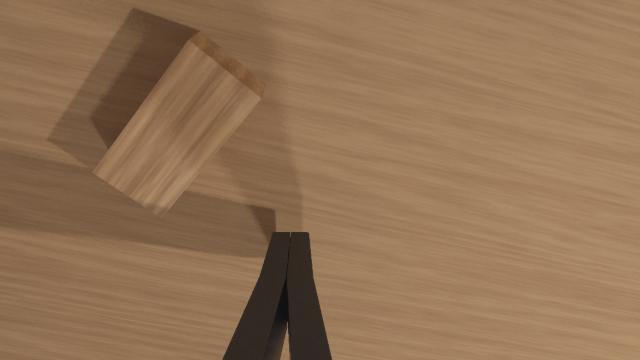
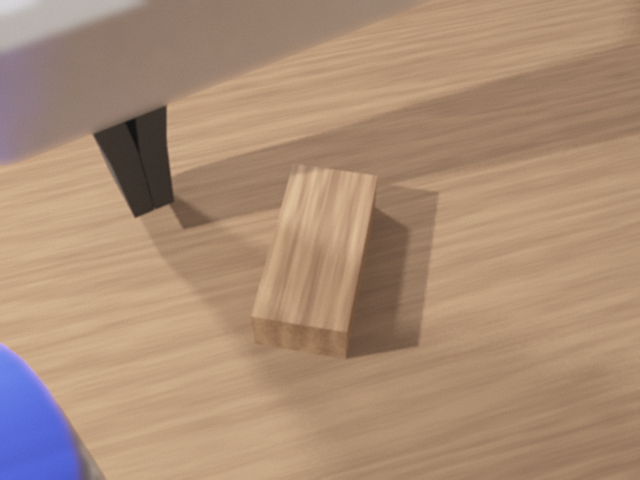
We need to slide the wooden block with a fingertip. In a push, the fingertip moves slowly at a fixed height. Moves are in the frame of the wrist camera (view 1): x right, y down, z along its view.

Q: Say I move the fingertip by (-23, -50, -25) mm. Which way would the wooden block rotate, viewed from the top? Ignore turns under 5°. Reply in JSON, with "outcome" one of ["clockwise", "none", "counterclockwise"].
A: {"outcome": "counterclockwise"}
